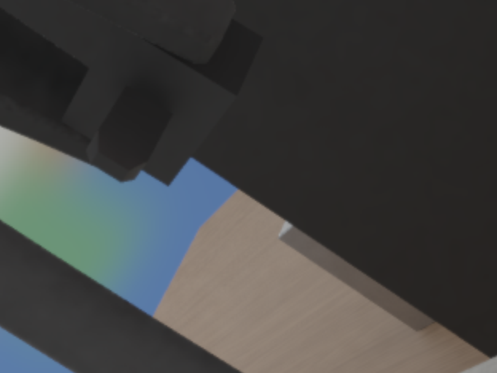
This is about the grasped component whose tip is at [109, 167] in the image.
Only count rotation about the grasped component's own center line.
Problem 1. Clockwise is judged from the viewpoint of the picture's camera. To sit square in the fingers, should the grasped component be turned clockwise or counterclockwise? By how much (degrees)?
0.0°
